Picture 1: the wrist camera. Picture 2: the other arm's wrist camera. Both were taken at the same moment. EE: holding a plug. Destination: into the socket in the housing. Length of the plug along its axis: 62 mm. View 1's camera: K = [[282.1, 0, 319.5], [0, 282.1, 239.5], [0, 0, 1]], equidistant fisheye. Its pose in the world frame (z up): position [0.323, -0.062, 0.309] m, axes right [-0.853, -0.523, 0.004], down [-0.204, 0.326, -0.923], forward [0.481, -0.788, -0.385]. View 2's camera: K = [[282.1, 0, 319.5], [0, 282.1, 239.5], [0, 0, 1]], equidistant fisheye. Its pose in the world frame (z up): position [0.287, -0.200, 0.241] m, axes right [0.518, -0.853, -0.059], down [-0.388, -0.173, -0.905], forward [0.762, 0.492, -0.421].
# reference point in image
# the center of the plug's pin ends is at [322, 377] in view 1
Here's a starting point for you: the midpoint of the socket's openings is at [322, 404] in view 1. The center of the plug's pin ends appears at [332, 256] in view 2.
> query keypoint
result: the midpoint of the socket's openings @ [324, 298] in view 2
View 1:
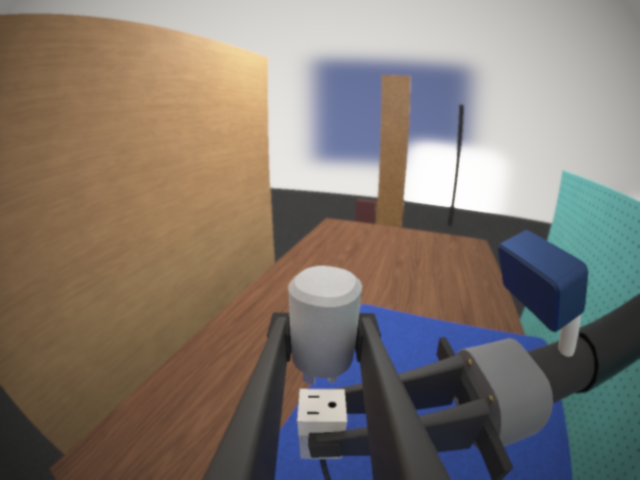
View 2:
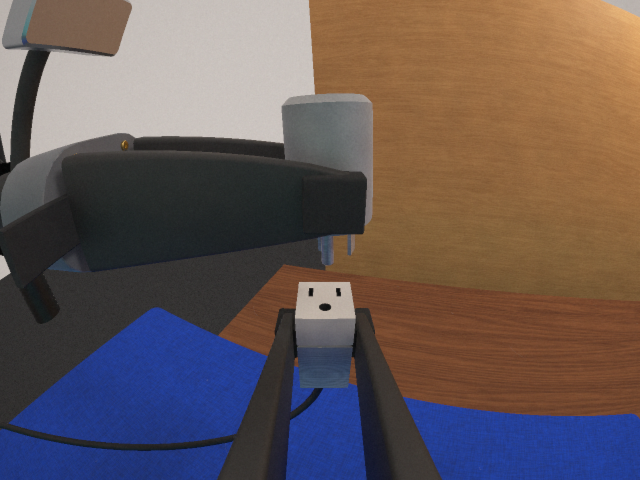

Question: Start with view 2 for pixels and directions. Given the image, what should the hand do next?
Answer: Tilt the plug's rear end 3° right, pivoting on its tip. Roll it 21° counterclockwise, as seen from its rear end. Shift the plug 3.0 mm left. Then guide it straight in.

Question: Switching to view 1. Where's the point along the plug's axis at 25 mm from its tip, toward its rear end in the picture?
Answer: [323, 344]

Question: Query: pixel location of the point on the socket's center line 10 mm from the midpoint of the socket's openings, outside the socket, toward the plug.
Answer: [322, 394]

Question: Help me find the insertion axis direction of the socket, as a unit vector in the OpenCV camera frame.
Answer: [-0.01, 0.94, 0.33]

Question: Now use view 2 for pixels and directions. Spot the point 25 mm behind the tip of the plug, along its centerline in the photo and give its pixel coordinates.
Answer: [330, 197]

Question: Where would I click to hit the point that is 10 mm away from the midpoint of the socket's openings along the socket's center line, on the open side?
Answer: [325, 280]

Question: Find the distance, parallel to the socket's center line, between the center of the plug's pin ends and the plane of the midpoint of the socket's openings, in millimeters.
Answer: 21.6 mm

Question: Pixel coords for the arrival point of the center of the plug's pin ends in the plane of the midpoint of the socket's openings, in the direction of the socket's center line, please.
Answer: [331, 298]

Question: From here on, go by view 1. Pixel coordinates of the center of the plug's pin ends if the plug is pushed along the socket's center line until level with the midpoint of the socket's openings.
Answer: [321, 400]
